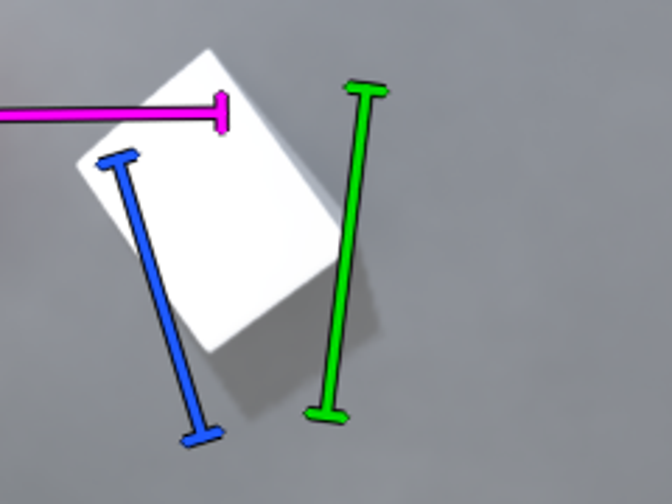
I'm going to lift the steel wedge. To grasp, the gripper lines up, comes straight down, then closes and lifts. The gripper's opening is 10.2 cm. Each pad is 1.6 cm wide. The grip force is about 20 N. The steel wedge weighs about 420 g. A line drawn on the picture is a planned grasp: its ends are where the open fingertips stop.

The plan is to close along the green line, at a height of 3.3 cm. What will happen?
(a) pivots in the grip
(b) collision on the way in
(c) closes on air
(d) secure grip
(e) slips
c
